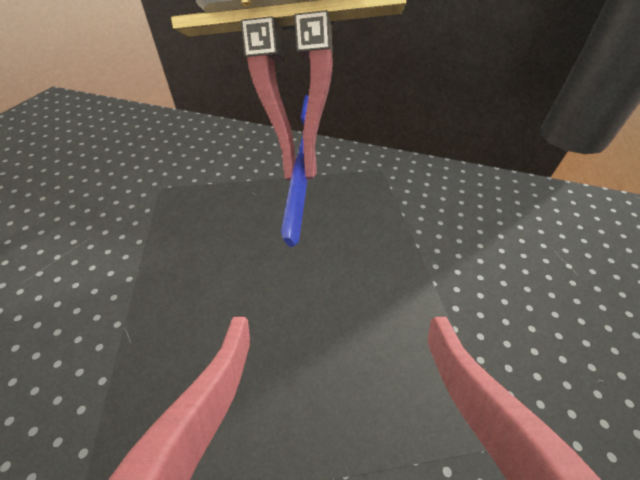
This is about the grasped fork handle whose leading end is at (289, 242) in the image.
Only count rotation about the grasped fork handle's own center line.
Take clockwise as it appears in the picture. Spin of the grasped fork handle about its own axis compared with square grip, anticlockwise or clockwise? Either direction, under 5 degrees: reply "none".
Anticlockwise
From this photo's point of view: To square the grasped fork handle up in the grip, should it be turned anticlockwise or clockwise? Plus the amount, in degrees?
18 degrees clockwise
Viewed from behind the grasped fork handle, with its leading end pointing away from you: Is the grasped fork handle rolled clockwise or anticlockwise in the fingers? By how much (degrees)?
18 degrees clockwise
